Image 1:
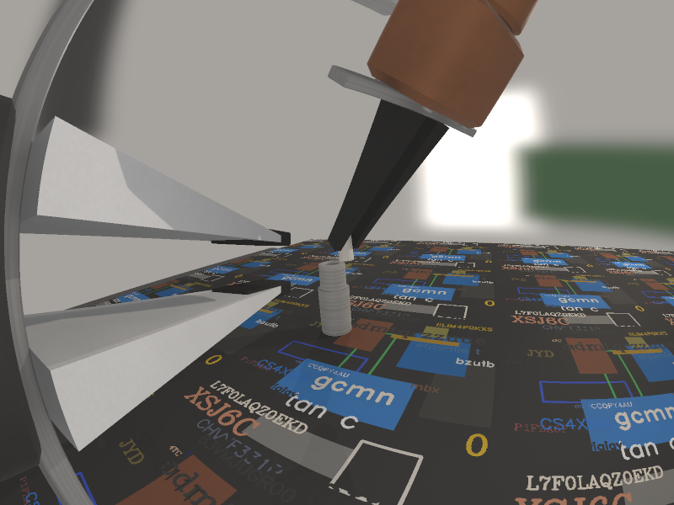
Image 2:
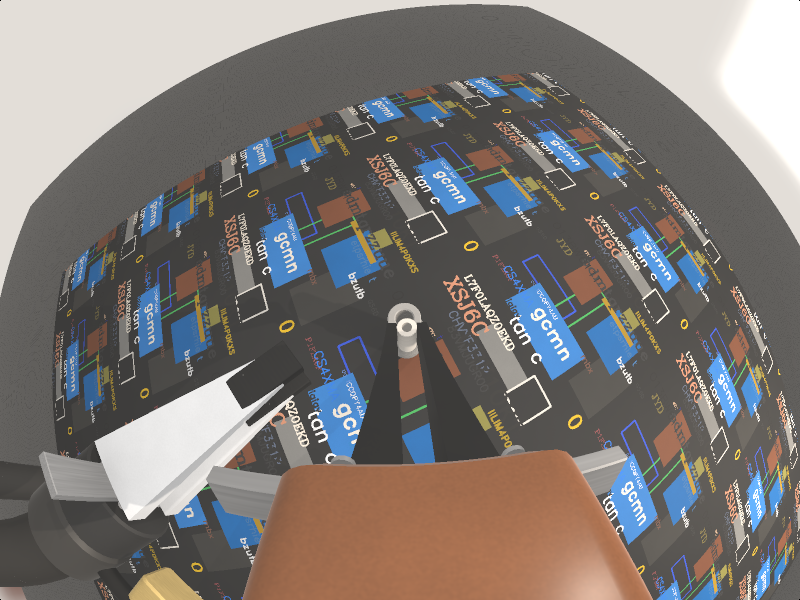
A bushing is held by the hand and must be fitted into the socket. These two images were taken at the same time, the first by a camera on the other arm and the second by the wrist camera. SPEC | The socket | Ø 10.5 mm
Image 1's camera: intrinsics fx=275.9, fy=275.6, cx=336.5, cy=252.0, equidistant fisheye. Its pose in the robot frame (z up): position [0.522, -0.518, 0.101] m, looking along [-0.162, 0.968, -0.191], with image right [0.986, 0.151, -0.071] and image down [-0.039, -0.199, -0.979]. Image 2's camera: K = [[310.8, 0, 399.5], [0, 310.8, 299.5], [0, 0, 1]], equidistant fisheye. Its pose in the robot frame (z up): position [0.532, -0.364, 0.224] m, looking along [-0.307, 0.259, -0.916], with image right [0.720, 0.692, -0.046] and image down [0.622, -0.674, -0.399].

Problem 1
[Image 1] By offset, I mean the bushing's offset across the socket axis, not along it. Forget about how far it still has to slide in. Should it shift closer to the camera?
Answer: No

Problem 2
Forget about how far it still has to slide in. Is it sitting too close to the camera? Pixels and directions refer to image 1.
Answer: Yes

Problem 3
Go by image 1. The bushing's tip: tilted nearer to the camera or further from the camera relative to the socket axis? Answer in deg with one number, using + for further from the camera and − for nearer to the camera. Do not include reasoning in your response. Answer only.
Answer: -6

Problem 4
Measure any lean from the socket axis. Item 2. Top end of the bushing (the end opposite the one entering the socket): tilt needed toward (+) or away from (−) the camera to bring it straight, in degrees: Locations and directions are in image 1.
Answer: 6°
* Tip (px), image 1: [346, 260]
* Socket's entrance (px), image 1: [331, 263]
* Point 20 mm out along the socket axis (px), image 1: [329, 236]
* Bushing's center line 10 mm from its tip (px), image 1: [344, 245]
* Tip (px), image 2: [407, 343]
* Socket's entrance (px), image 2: [404, 318]
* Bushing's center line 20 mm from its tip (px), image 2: [406, 328]
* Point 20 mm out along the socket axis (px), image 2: [403, 304]
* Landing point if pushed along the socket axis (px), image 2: [407, 345]
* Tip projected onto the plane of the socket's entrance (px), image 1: [347, 266]

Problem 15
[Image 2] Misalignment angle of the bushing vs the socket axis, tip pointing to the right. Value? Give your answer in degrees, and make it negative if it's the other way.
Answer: -1
